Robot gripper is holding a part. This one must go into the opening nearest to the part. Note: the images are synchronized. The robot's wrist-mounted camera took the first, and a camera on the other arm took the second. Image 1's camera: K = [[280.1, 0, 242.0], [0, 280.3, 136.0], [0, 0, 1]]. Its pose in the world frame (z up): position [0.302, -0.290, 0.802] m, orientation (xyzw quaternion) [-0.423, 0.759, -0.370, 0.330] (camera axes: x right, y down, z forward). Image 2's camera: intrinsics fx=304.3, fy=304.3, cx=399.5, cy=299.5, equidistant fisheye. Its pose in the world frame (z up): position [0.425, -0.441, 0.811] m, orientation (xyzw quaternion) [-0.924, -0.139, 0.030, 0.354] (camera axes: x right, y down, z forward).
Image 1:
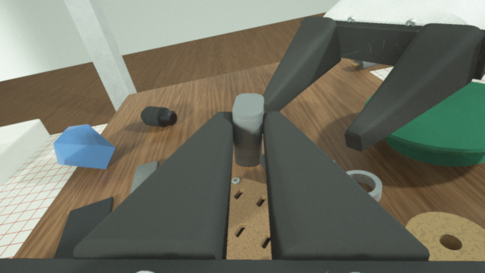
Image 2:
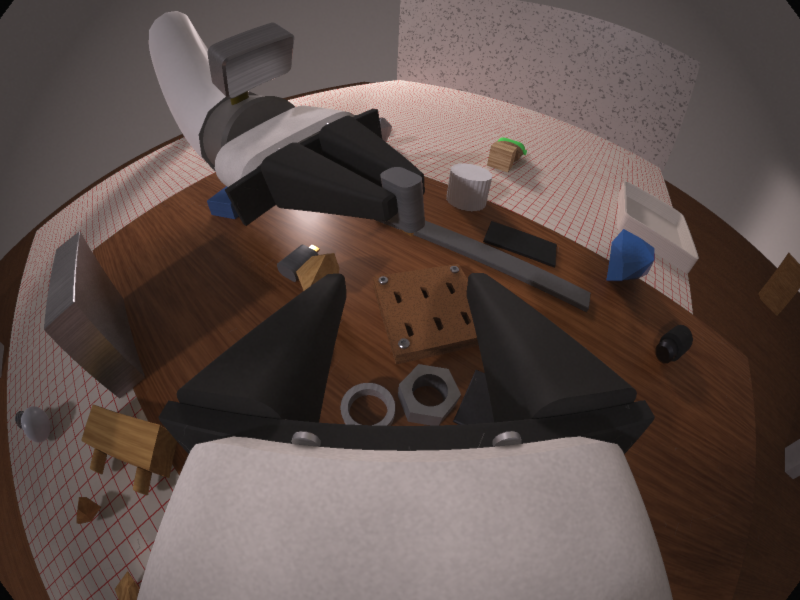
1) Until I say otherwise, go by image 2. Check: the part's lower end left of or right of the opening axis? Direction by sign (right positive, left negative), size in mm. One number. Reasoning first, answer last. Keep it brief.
Leading end at [407, 231], opening at [398, 296]
Gap along the axis ≈ 48.3 mm
Pushed straight in, it lands at [402, 299]
Its miss has a component of 4.4 px right
Scale that way ≈ 1.69 px/mm
Offset = 4.4 / 1.69 = 2.6 mm
=> +2.6
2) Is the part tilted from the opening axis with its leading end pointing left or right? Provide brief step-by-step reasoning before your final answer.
Leading end at [407, 231]
30 mm back along its center line: [400, 178]
If it were straight, that would be at [411, 175]
The difference has a component of 10.5 px left
At about 2.4 px/mm, that's 10.5 / 2.4 = 4.4 mm
Its tail end leans asin(4.4 / 30) = 8° that way, so its leading end points right
=> right
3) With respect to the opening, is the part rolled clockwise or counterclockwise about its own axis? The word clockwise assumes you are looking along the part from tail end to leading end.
counterclockwise
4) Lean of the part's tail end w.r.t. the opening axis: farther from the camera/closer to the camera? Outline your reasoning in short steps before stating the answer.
If it were straight, the part would be seen about 55° from end-on
It's seen about 49° from end-on
Its tail end leans 55 - 49 = 6° closer to the camera, so its leading end points farther from the camera
=> closer
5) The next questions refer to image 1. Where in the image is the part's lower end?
[249, 165]
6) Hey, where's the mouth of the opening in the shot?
[266, 240]
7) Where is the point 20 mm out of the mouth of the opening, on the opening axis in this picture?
[260, 214]
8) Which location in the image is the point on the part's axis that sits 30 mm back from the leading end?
[248, 105]
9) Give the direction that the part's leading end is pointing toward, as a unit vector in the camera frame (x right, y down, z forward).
[0.02, 0.83, 0.56]
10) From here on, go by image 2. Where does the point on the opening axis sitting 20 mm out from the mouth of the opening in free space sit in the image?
[399, 272]
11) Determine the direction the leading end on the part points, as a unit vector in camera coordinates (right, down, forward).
[0.11, 0.59, 0.80]
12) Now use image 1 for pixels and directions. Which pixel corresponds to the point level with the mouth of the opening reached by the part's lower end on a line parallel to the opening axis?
[265, 235]
